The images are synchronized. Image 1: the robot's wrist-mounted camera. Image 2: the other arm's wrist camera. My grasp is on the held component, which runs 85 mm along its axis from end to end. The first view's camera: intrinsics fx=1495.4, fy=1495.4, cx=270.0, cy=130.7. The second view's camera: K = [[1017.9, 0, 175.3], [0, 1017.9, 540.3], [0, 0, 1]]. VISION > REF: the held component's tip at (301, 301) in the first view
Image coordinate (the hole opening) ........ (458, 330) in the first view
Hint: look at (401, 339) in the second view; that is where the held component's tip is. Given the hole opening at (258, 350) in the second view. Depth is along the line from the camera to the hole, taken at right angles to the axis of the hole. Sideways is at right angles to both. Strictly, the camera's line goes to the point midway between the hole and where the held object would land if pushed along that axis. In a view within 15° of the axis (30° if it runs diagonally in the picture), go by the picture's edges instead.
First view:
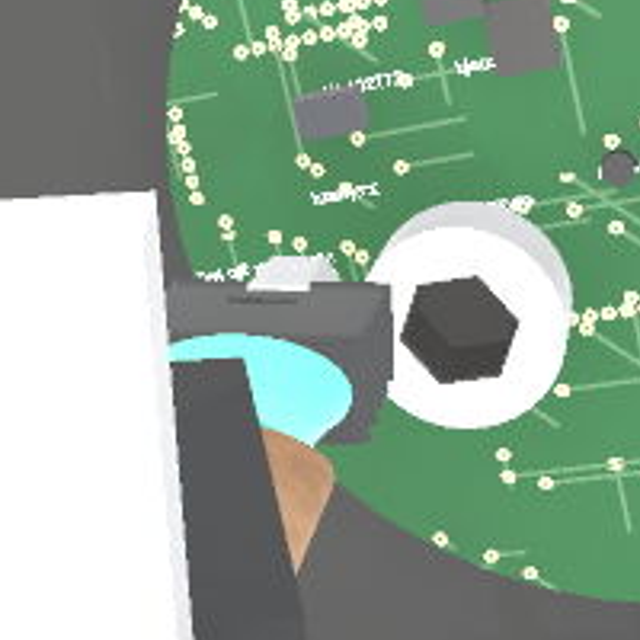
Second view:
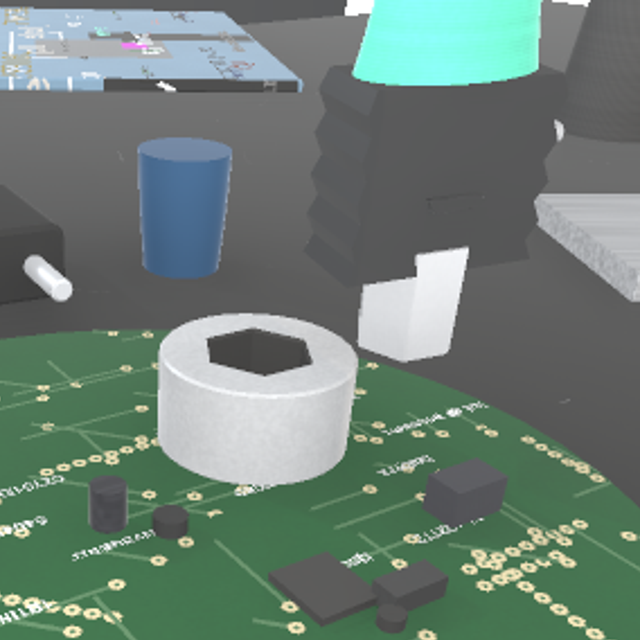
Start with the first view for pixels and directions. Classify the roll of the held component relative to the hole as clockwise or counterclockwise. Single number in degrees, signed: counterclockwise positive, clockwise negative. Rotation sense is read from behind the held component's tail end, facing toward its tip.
-11
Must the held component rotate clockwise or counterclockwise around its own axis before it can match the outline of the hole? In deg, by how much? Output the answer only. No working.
Counterclockwise, 11 degrees
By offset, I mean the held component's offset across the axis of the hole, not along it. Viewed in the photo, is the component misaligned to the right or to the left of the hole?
Left
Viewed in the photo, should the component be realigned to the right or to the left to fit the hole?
Right
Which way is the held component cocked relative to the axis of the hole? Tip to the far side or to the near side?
Far side
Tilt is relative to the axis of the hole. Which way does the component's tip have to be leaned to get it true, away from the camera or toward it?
Toward
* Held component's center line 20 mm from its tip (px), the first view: (270, 345)
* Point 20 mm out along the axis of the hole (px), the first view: (437, 388)
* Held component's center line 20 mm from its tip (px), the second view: (424, 203)
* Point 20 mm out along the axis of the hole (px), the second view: (270, 208)
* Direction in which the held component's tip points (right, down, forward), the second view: [-0.01, 0.78, 0.62]
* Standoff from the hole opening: 0.6 mm
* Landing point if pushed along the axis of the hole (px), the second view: (401, 343)
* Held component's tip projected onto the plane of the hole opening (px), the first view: (302, 299)
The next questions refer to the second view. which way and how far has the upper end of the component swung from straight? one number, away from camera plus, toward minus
-4°
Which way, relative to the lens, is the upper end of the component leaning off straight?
Toward the lens
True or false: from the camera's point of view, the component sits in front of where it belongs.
False
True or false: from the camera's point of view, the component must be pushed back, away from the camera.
False
